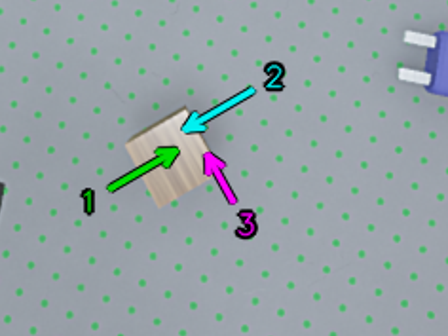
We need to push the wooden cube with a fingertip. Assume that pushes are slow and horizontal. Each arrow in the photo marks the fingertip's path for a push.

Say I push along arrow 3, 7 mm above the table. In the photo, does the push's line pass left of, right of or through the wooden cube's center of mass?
Right of it

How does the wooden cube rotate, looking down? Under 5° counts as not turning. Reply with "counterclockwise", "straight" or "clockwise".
counterclockwise
